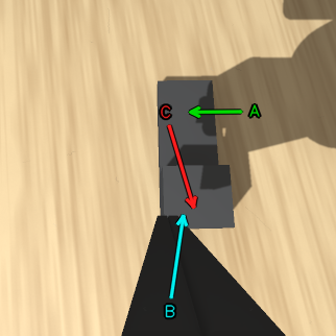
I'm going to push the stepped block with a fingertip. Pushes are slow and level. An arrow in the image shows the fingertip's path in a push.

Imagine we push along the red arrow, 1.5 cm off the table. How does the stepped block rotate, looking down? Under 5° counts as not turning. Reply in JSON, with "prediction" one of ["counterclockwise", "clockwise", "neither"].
{"prediction": "counterclockwise"}
